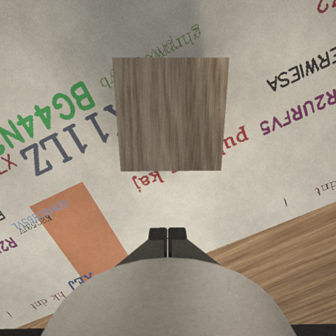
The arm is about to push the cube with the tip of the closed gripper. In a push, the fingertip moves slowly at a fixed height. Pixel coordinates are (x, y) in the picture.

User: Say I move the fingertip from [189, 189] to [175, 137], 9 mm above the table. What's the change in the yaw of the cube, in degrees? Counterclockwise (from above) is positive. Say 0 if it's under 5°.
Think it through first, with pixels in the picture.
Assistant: In the picture, it goes mostly up.
The center of mass is at [170, 118].
The push's line passes through the center of mass.
Pushing up, through the center of mass, slides it with almost no turn.
Answer: 0
